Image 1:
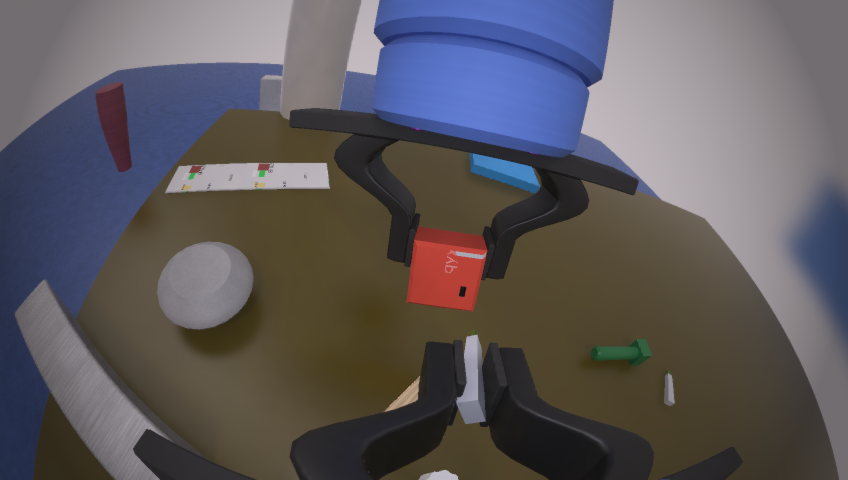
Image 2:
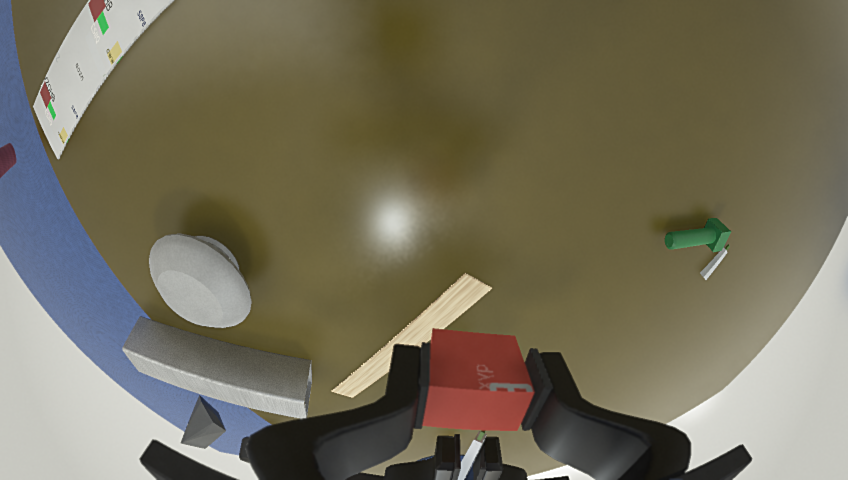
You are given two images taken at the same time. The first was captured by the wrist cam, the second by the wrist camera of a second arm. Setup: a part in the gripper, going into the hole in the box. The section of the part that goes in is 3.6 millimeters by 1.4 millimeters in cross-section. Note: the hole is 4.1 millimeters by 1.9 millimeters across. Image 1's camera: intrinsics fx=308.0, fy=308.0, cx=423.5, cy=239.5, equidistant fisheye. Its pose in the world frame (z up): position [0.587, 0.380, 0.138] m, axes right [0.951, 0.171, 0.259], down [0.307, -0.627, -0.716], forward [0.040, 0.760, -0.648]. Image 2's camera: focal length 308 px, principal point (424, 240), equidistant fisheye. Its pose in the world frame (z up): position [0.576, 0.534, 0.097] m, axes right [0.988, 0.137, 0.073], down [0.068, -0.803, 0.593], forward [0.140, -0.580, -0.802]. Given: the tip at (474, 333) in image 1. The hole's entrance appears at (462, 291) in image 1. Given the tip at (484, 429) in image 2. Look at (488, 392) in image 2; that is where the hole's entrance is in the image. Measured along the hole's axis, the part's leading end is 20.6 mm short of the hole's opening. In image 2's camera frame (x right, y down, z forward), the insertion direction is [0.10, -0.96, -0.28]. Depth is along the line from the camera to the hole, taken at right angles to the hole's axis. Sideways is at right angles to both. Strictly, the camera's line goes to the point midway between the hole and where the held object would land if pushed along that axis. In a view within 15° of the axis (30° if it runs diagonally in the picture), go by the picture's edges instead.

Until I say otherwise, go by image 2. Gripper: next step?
Swing the part's back end 4° right and 3° away from the camera, pivoting on its tip. Turn it 27° clockwise, as seen from its back end. Move the part 2.4 mm left and 3.3 mm towards the camera. Then push it straight in.
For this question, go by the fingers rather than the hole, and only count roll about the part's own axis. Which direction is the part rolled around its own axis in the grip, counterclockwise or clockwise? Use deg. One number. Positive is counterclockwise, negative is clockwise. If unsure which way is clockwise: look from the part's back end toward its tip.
27
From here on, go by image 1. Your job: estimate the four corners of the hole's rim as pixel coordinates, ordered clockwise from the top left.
(460, 286), (466, 287), (464, 296), (458, 296)
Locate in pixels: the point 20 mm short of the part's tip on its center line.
(472, 379)
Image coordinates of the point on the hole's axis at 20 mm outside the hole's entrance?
(464, 325)
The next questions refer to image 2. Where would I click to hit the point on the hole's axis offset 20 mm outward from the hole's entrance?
(475, 432)
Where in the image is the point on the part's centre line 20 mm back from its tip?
(468, 460)
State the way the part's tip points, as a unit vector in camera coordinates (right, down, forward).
[0.19, -0.95, -0.26]
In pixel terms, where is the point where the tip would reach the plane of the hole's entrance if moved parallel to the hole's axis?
(498, 388)
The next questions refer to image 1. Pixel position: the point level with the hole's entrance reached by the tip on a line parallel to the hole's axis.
(470, 298)
